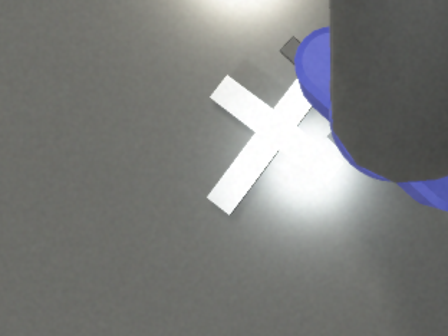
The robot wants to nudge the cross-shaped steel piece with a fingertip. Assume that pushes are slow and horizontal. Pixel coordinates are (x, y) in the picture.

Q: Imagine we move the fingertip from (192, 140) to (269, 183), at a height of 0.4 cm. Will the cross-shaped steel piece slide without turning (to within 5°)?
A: No

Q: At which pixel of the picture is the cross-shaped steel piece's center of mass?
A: (276, 130)

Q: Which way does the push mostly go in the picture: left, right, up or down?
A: right
